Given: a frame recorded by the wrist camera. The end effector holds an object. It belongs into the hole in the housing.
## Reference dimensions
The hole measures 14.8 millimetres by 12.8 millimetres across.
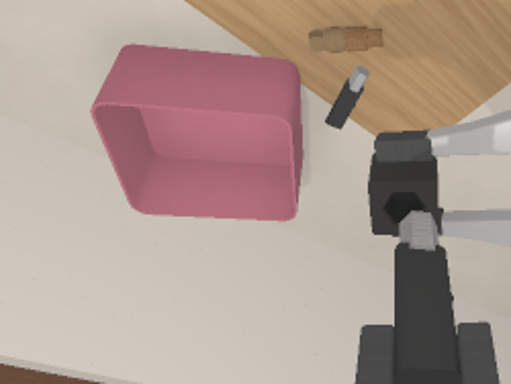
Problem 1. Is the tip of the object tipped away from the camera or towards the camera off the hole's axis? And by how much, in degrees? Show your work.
Tip at (418,224)
50 mm back along its center line: (425,332)
If it were straight, that would be at (419,327)
The difference has a component of 5.2 px away from the camera
At about 2.59 px/mm, that's 5.2 / 2.59 = 2.0 mm
Its back end leans asin(2.0 / 50) = 2° that way, so its tip points towards the camera
Answer: Towards, 2 degrees

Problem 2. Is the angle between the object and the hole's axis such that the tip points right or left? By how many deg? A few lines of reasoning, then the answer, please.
Tip at (418,224)
50 mm back along its center line: (425,332)
If it were straight, that would be at (419,327)
The difference has a component of 5.2 px right
At about 3.65 px/mm, that's 5.2 / 3.65 = 1.4 mm
Its back end leans asin(1.4 / 50) = 2° that way, so its tip points left
Answer: Left, 2 degrees

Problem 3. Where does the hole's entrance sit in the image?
(404,208)

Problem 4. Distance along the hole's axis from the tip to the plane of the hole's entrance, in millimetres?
11.3 mm

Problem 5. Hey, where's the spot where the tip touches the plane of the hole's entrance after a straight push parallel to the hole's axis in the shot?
(418,207)

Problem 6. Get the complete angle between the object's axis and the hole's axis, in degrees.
3 degrees
